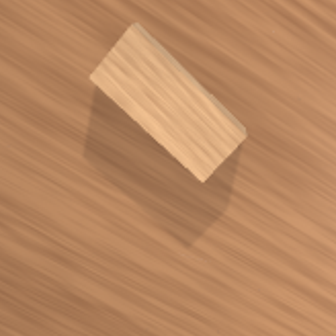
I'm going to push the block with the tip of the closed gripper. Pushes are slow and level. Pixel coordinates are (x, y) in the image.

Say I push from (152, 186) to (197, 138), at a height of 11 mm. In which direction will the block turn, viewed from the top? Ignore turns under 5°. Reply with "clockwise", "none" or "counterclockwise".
counterclockwise
